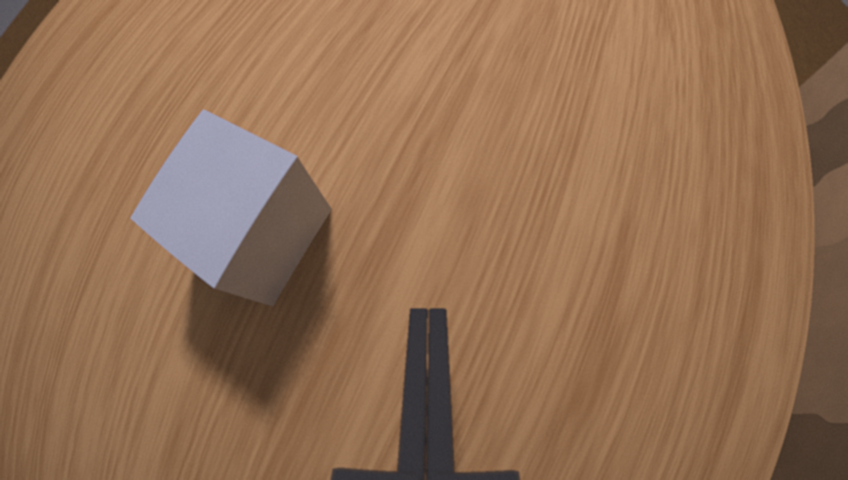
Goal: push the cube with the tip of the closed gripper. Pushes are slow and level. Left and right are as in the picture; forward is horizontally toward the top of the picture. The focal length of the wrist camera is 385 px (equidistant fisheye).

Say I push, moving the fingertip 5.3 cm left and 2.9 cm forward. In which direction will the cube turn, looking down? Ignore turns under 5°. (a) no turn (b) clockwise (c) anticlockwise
a

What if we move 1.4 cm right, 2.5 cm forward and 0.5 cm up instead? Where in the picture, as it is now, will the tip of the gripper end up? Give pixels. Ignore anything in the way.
(477, 238)

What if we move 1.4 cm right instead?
(475, 326)

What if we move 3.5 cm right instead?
(544, 323)

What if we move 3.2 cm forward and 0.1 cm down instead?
(427, 221)
